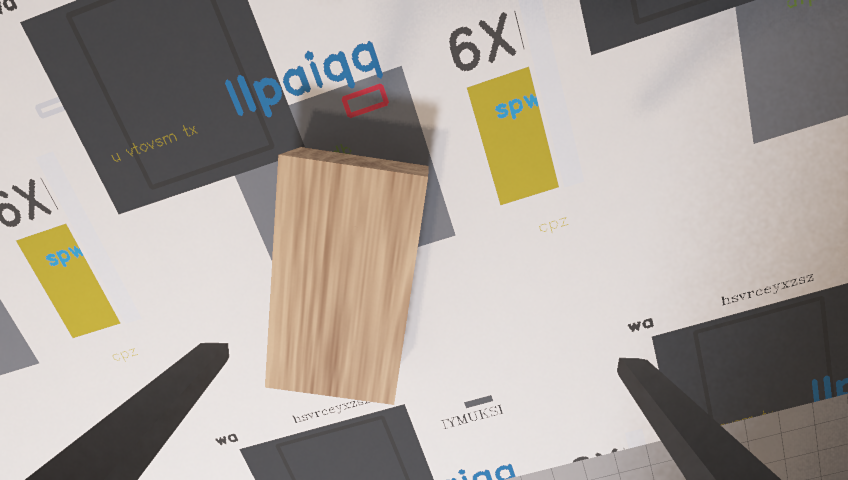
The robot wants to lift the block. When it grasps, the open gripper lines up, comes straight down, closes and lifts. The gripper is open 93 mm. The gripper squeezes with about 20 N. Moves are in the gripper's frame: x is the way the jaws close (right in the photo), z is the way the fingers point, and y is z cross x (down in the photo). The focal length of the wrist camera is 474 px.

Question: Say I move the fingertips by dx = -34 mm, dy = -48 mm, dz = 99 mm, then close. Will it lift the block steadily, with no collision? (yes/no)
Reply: no

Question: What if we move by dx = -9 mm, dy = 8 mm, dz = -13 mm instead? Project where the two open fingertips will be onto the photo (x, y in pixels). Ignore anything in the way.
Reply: (166, 411) and (596, 427)

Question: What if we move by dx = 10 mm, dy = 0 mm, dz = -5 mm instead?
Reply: (263, 361) and (669, 376)

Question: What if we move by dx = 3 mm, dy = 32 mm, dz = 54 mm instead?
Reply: (304, 355) and (558, 365)

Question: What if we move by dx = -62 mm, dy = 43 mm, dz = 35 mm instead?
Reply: (97, 405) and (373, 415)

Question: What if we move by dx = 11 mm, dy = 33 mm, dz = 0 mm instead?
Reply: (283, 466) and (643, 479)

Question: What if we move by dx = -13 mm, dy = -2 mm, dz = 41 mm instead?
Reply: (241, 279) and (530, 289)
